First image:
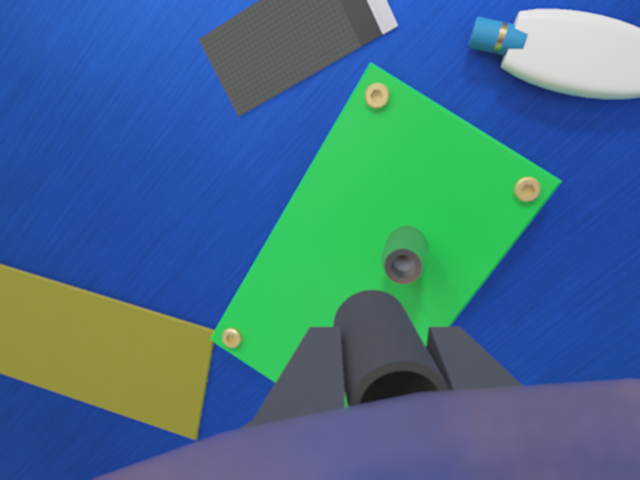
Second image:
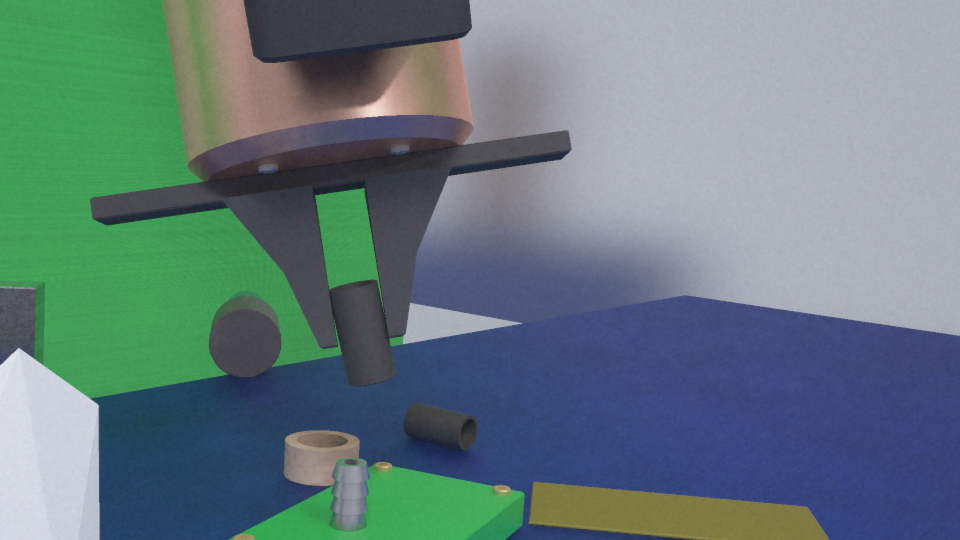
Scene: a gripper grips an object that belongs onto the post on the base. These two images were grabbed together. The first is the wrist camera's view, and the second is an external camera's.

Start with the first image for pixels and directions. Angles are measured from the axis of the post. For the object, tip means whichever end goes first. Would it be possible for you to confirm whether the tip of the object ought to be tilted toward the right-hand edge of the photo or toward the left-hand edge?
It ought to be tilted toward the right-hand edge.
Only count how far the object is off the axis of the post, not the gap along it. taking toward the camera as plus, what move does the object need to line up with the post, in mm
+5.0 mm
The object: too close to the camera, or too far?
Too far
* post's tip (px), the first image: (402, 266)
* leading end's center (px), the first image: (370, 324)
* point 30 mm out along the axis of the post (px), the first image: (393, 321)
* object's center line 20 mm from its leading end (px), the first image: (391, 382)
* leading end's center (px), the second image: (372, 379)
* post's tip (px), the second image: (351, 462)
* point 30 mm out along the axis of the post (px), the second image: (357, 352)
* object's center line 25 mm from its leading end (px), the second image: (353, 290)
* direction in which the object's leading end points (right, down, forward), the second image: [0.19, 0.97, 0.15]
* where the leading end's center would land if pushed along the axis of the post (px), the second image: (367, 457)
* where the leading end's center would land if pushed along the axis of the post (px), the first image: (381, 283)
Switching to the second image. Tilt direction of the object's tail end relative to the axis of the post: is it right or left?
left
